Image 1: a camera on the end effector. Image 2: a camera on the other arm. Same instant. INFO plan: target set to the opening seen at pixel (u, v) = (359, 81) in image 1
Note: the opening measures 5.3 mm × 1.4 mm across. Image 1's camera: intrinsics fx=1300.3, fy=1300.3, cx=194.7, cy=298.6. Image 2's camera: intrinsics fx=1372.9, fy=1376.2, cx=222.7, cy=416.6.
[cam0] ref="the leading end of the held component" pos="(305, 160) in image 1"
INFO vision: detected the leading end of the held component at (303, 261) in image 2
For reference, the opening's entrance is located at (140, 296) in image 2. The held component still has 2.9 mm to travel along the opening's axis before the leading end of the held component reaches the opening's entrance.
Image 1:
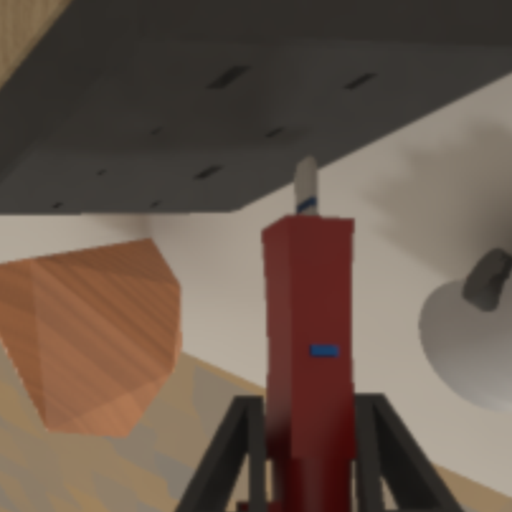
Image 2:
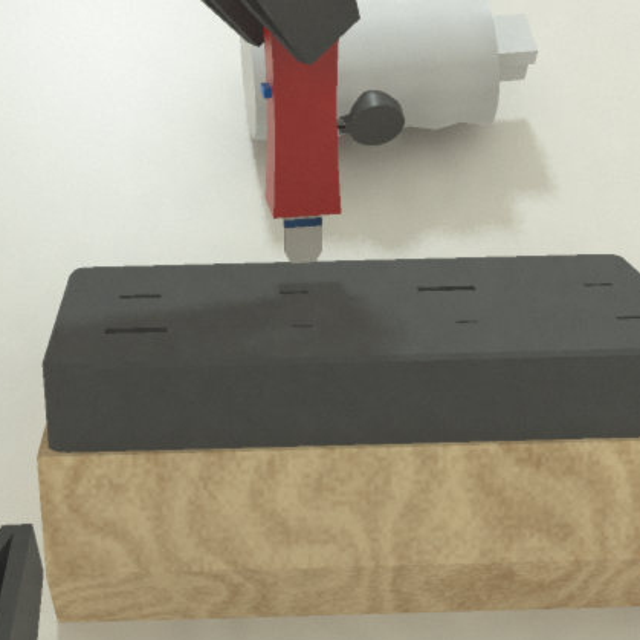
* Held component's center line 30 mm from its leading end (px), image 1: (310, 416)
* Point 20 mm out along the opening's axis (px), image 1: (379, 277)
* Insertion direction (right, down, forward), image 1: [-0.09, -0.99, 0.12]
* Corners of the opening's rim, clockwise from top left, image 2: (120, 295), (160, 294), (160, 297), (119, 298)
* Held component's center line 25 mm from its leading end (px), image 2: (300, 72)
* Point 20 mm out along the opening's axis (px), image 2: (133, 142)
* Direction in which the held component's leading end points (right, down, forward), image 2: [0.04, 0.89, 0.46]
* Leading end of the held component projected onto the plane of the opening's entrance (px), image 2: (303, 282)
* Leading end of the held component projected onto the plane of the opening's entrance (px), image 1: (303, 136)
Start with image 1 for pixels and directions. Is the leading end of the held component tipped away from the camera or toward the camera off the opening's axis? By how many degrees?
Away, 4°
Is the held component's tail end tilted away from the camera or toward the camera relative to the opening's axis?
Toward
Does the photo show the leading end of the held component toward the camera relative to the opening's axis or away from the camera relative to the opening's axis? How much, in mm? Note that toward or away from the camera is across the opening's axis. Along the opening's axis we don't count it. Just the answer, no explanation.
Away, 21.1 mm
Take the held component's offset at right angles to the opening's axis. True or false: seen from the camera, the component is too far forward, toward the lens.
False
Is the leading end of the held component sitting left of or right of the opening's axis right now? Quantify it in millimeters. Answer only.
Left, 6.6 mm
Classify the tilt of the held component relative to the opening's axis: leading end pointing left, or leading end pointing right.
Right
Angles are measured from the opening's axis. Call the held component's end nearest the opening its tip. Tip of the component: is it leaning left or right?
Right.
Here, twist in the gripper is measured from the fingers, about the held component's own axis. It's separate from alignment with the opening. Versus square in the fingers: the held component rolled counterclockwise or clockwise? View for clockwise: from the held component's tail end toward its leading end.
Clockwise
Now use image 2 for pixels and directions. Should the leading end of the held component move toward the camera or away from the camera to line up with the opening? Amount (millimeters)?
Toward, 4.8 mm
